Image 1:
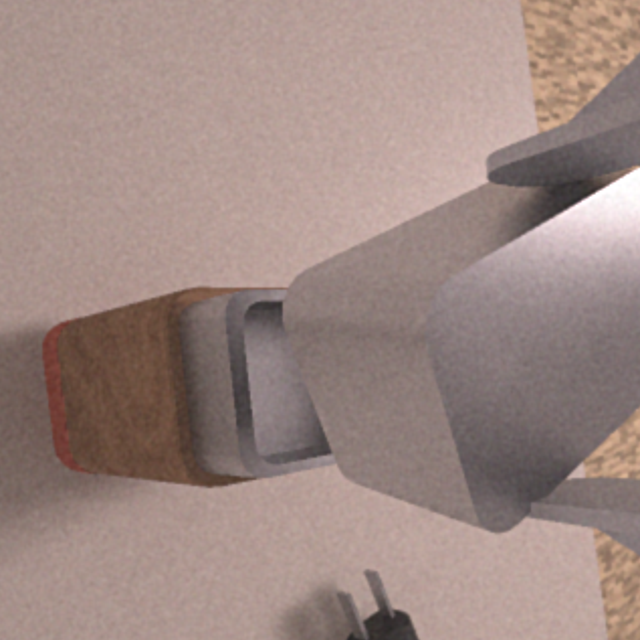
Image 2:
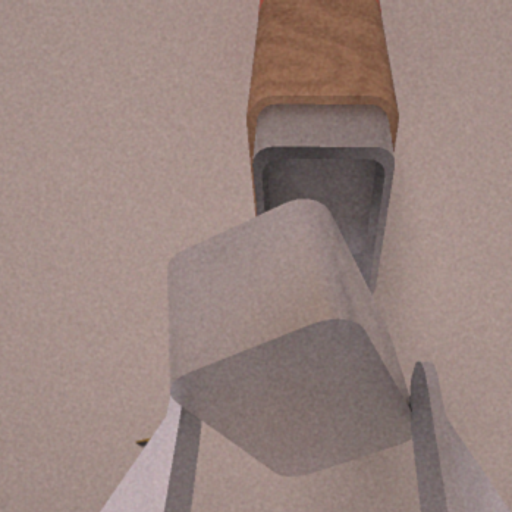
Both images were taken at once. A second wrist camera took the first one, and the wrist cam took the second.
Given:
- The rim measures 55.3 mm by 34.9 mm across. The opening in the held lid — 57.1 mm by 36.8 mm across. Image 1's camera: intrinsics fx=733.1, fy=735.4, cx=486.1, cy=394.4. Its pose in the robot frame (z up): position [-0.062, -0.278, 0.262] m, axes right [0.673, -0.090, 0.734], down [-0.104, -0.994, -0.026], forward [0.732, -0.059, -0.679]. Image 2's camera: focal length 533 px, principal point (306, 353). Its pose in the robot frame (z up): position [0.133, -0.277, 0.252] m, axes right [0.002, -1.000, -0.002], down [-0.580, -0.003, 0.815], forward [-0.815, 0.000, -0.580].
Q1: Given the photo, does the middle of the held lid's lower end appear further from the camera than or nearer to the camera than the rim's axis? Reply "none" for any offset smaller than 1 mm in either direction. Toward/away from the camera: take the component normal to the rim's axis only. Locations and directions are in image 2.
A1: none
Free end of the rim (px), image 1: (356, 374)
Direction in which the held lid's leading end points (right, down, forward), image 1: [-0.74, -0.14, 0.66]
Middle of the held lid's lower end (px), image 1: (438, 323)
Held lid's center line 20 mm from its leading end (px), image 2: (303, 371)
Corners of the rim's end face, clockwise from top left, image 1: (221, 289), (443, 289), (457, 438), (243, 483)

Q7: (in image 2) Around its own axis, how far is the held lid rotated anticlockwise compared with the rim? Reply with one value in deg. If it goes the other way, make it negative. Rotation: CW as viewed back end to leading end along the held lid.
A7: 23

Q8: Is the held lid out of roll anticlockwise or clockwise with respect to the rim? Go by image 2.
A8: Anticlockwise

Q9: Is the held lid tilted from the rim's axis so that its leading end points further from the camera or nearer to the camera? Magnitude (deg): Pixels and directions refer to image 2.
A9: 0°
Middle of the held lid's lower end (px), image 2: (290, 305)
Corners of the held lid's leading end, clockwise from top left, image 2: (153, 262), (318, 187), (393, 337), (272, 382)
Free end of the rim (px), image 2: (321, 235)
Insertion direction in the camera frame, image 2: [0.00, -0.81, 0.58]

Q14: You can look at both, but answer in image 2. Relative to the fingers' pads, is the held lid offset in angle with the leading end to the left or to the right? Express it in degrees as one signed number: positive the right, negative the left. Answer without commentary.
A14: -10
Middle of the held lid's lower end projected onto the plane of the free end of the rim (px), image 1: (352, 334)

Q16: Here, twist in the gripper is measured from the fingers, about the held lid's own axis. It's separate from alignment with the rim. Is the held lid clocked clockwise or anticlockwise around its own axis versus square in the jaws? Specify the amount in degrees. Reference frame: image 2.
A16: Anticlockwise, 23°
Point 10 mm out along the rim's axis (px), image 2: (321, 261)
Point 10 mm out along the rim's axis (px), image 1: (387, 372)
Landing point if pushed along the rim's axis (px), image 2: (292, 235)

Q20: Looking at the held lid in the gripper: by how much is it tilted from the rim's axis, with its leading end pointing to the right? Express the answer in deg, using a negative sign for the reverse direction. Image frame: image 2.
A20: -10

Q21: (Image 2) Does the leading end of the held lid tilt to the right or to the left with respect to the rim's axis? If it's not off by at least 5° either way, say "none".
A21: Left
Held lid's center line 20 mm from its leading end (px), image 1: (522, 332)

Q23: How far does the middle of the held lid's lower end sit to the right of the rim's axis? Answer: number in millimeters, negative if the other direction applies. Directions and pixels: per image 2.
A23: -8.2

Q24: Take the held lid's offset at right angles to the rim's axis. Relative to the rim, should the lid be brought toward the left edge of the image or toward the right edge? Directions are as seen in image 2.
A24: It should be brought toward the right edge.

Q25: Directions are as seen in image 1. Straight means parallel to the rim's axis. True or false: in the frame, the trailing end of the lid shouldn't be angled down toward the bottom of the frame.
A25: True
